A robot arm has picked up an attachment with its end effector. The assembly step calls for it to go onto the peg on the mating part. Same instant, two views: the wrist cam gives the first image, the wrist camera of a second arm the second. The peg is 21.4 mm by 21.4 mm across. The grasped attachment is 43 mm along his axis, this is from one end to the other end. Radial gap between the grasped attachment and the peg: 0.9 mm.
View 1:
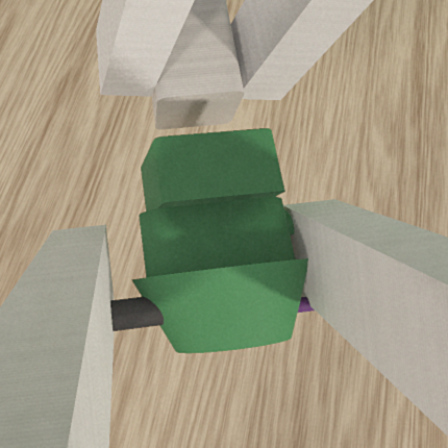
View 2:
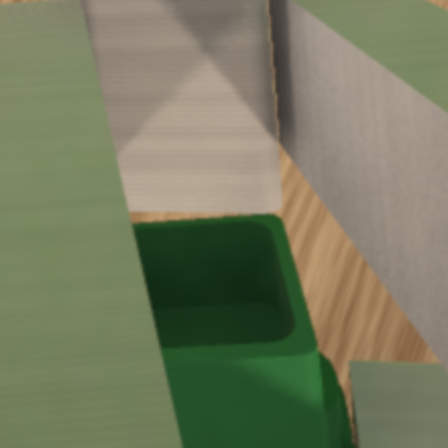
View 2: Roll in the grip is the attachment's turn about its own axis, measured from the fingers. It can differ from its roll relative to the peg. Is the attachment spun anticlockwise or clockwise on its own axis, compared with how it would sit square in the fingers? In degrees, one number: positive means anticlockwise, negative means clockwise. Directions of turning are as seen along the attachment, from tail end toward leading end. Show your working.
Across its leading end, its midline runs from (80, 287) to (298, 273)
Square in the fingers, that would run from (81, 279) to (300, 281)
So it's rolled about 7° clockwise
So: -7

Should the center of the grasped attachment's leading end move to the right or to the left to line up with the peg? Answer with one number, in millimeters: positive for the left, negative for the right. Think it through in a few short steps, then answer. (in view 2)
Leading end at (187, 280), peg at (193, 167)
Gap along the axis ≈ 12.0 mm
Pushed straight on, it lands at (179, 187)
Its miss has a component of 15.5 px to the left
Scale that way ≈ 8.13 px/mm
Offset = 15.5 / 8.13 = 1.9 mm
So: -1.9

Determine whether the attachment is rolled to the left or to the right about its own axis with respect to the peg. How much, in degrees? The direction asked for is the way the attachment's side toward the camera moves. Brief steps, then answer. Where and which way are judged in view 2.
Across its leading end, its midline runs from (80, 287) to (298, 273)
Matched to the peg, that would run from (81, 279) to (300, 281)
So it's rolled about 7° to the right
So: 7° right

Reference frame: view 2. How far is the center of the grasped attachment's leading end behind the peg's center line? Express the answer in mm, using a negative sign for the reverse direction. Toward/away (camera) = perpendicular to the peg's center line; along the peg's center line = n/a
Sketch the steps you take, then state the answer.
View 2: leading end at (187, 280), peg at (193, 167)
View 1: leading end at (200, 149), peg at (196, 111)
Let g be the gap along the axis, d the offset away from view 2's camera, and s the offset to the right in view 2
s ≈ -1.9 mm
In view 2 it looks 12.9 mm out along the axis: 0.89 g - 0.45 d = 12.9
In view 1 it looks 9.1 mm out along the axis: 0.92 g + 0.37 d + 0.1 s = 9.1
Solving: g = 12.0 mm, d = -4.8 mm
So: -4.8

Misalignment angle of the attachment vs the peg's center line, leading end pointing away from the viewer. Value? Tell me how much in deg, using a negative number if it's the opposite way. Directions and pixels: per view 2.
-2

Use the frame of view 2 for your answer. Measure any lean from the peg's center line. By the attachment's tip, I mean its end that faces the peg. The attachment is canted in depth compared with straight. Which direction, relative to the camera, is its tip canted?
Toward the camera
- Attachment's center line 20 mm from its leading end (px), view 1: (214, 233)
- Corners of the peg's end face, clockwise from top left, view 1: (157, 98), (246, 90), (230, 123), (155, 130)
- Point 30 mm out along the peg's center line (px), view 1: (214, 227)
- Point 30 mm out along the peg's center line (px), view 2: (212, 388)
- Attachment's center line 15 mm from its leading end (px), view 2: (201, 390)
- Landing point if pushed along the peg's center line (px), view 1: (193, 104)

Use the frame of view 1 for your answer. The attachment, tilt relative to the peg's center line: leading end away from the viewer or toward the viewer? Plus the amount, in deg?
3° toward

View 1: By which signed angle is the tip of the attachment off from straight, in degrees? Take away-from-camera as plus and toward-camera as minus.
-3°

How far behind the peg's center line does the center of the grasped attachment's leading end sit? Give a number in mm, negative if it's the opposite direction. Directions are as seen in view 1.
-5.2

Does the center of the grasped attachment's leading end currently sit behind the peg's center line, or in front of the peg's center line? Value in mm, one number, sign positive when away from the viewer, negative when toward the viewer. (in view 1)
-5.2
